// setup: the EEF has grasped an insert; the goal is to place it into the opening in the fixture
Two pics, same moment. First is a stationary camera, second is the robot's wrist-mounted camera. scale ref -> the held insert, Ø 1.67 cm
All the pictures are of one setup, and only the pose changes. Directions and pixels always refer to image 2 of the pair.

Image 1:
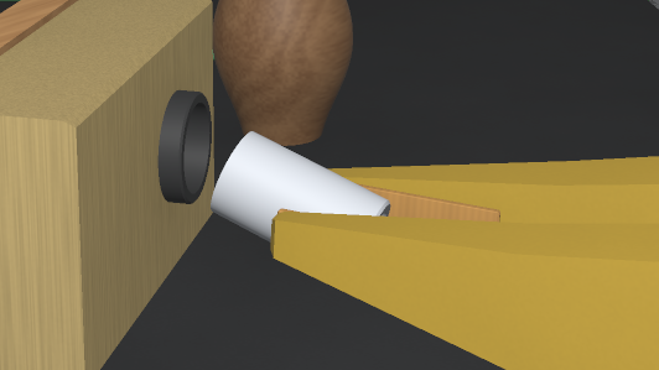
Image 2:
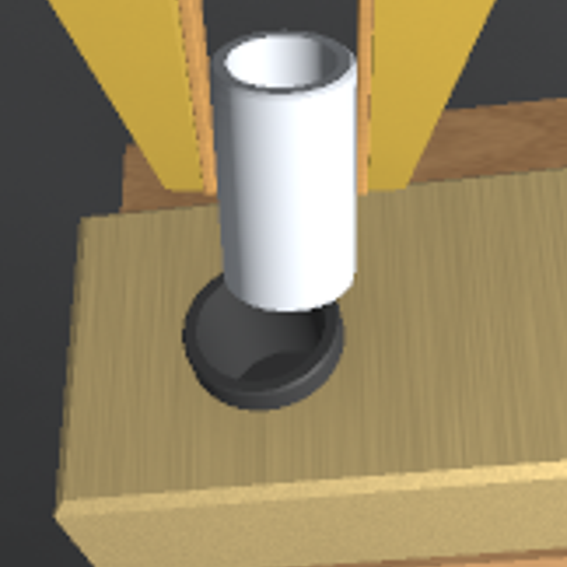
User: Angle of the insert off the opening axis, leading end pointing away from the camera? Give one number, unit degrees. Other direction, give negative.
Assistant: -18.0
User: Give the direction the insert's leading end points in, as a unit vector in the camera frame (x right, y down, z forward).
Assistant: [0.00, 0.75, 0.67]

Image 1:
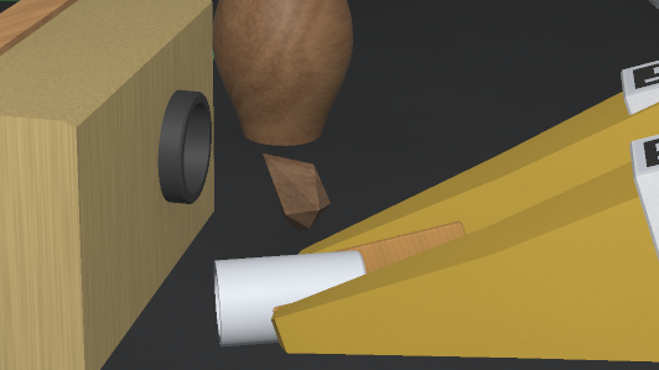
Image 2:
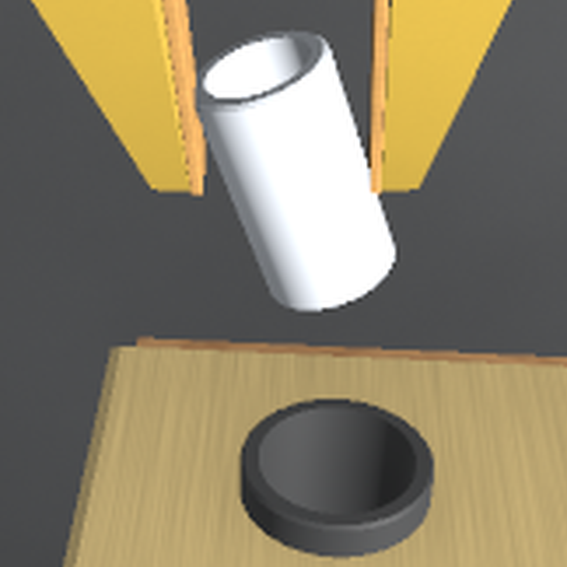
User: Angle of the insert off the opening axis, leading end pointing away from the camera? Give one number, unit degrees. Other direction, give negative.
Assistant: +2.8
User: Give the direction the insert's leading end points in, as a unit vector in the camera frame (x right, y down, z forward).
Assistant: [0.29, 0.71, 0.65]

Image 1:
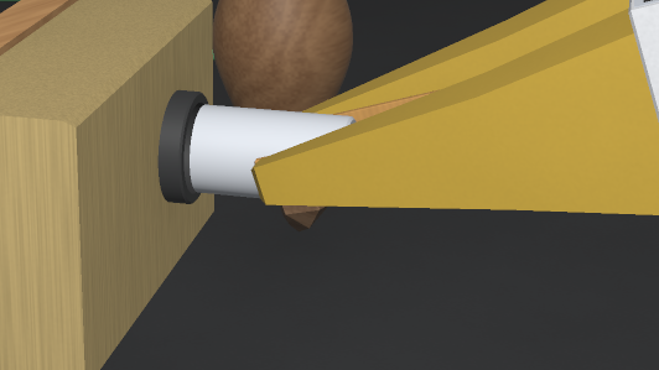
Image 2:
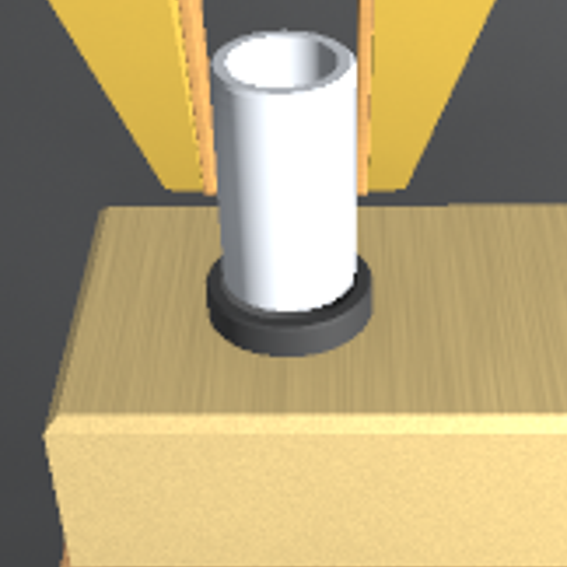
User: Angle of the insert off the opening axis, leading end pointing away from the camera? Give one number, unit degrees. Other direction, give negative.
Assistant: 0.0
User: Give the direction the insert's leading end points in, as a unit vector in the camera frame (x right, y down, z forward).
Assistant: [0.00, 0.75, 0.67]

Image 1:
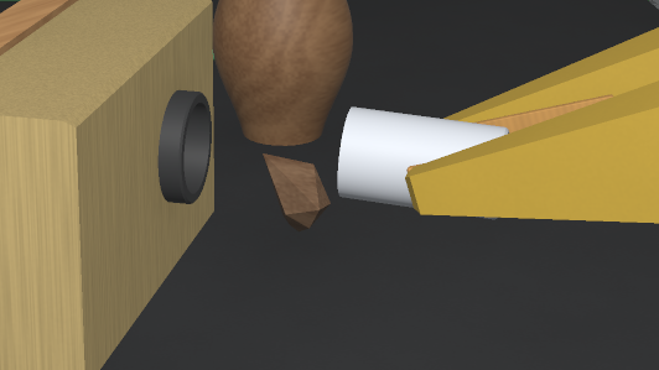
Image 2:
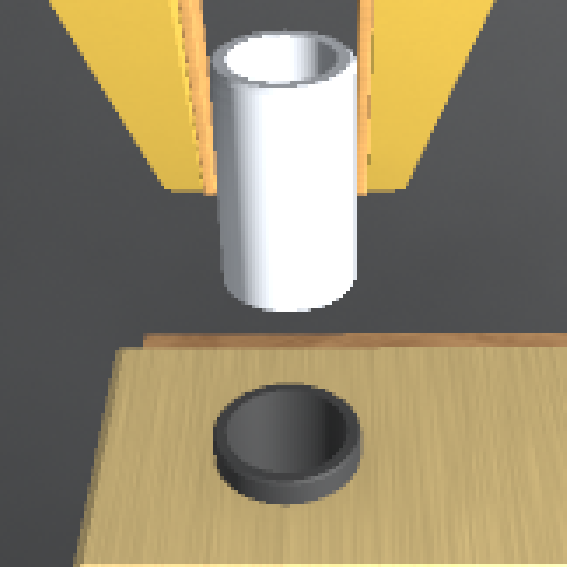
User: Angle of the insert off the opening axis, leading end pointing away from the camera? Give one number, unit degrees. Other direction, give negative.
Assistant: -3.4
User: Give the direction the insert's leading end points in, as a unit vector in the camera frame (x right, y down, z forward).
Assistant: [0.01, 0.77, 0.63]
